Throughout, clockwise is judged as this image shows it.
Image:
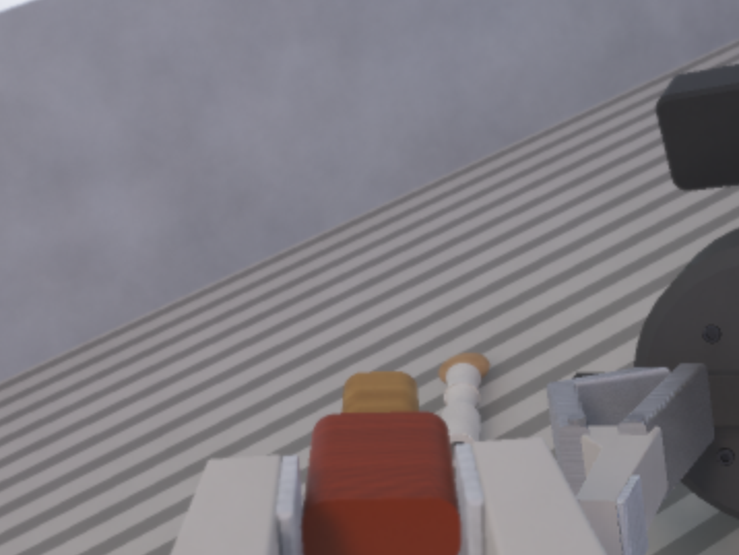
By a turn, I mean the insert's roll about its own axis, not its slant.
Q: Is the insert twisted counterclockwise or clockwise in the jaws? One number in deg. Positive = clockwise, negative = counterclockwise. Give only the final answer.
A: 2
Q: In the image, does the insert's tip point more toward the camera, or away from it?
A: away
